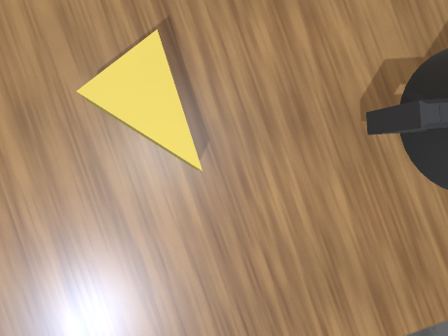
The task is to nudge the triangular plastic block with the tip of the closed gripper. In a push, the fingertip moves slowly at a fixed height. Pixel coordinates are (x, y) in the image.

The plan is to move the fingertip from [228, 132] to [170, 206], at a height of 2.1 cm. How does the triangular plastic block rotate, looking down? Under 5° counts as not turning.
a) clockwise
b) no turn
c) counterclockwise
a
